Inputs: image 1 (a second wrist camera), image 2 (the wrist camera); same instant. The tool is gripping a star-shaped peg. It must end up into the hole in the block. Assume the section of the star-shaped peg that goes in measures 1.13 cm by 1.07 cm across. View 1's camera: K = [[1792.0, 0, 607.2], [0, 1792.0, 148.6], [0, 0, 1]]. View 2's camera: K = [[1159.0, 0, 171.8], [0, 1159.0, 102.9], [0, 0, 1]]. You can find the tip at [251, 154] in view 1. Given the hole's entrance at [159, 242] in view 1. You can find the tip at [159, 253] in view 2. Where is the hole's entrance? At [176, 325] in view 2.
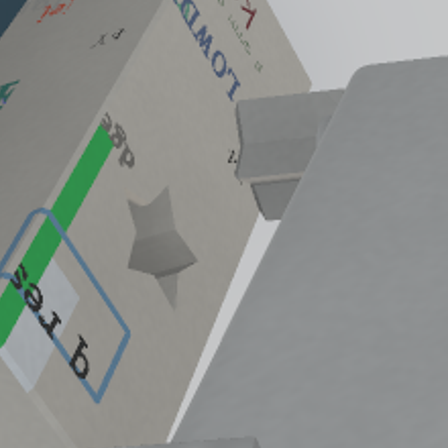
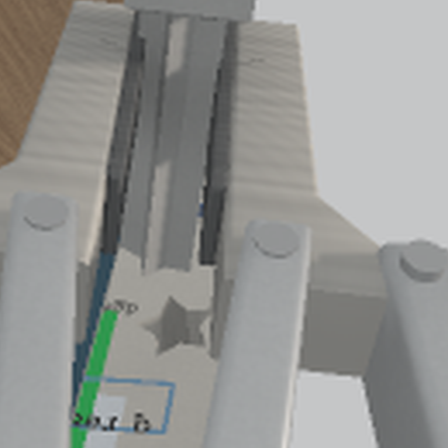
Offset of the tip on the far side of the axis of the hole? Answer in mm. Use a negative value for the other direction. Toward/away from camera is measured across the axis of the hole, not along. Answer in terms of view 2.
+6.2
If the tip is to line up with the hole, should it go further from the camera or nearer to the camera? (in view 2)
nearer
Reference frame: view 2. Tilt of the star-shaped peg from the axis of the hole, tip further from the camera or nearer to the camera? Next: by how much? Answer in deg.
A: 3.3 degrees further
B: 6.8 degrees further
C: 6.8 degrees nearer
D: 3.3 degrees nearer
A
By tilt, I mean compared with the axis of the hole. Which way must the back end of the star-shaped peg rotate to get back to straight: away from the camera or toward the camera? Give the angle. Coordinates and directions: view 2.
Away from the camera, 3.3°
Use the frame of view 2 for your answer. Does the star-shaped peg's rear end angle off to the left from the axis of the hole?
no
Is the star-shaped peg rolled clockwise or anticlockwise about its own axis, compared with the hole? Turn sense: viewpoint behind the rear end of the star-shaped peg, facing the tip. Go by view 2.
anticlockwise
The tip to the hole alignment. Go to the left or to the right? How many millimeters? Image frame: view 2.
right, 1.2 mm
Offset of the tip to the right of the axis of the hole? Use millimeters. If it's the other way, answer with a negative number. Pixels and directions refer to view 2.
-1.2
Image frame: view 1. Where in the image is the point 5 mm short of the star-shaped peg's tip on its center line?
[306, 148]
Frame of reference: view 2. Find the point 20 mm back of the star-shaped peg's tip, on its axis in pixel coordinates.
[171, 153]
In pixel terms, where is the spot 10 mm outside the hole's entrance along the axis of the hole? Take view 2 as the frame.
[170, 278]
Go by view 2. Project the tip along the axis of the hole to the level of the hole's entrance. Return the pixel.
[164, 296]
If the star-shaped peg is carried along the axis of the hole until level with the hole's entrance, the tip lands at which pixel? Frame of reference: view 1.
[163, 180]
